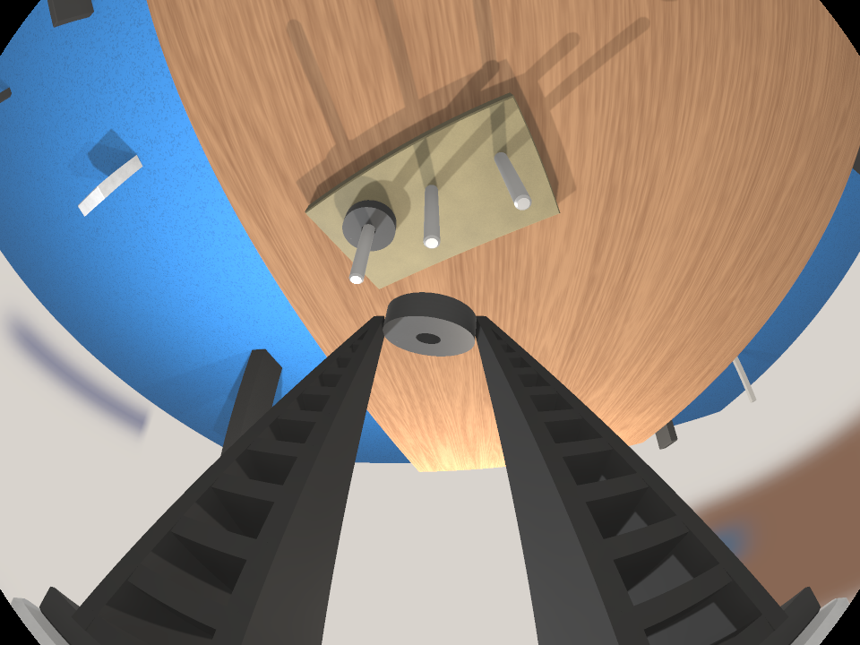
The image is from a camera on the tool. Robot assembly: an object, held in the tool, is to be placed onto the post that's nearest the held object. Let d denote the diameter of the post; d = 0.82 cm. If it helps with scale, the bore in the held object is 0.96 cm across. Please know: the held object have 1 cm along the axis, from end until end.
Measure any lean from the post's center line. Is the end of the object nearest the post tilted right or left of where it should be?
right

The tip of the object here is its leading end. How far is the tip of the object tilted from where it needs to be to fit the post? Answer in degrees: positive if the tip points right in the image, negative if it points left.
+7.6°

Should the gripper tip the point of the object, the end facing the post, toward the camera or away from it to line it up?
Away from it

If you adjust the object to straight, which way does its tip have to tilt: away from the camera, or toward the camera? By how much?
Away from the camera, 12.0 degrees

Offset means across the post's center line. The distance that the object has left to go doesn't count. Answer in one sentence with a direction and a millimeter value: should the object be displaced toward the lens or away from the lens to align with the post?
It should be displaced 4 mm toward the lens.

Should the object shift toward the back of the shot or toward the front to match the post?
Toward the front

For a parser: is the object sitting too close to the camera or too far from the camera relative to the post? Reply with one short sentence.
It is too far from the camera.
